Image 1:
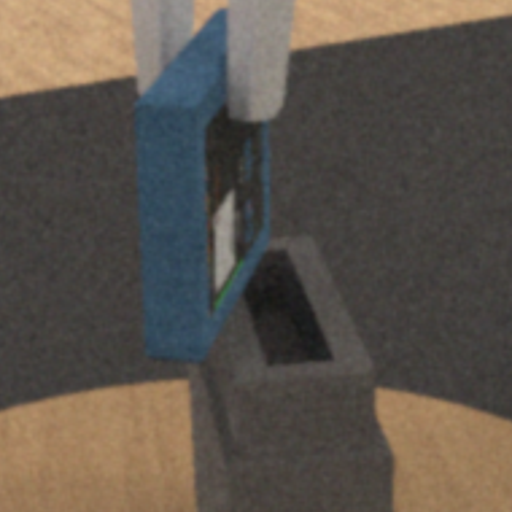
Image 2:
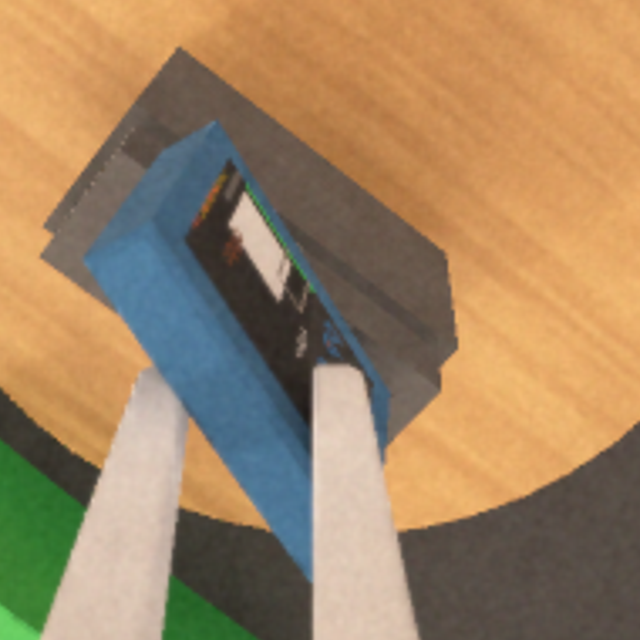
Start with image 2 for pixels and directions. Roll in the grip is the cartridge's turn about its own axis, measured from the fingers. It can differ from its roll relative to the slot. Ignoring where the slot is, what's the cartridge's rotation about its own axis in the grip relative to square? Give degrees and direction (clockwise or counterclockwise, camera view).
31° counterclockwise

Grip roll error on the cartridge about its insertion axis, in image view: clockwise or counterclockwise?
counterclockwise

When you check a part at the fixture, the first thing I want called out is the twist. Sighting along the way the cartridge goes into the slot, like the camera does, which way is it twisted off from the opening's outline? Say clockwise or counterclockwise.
clockwise

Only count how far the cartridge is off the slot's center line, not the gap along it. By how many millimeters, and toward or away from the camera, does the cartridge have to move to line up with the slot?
9.0 mm away from the camera.

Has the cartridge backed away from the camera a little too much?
No

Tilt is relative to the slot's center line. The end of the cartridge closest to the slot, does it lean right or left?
It leans right.

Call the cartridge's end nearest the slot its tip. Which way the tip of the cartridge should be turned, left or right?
It should be turned to the left.

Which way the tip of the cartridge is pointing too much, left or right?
It points too much to the right.

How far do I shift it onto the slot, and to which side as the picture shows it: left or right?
3.3 mm to the left

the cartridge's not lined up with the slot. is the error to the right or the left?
to the right
